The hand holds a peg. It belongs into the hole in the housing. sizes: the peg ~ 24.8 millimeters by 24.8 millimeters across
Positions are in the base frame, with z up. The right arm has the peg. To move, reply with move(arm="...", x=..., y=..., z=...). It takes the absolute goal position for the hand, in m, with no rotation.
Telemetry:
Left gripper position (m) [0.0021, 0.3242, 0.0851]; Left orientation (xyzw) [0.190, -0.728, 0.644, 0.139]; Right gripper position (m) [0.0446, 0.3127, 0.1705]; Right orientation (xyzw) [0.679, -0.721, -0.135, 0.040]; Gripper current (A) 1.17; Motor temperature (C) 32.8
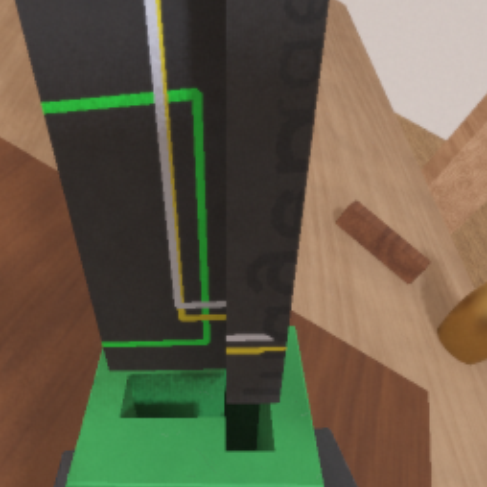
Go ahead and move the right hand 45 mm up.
move(arm="right", x=0.0446, y=0.3127, z=0.2155)
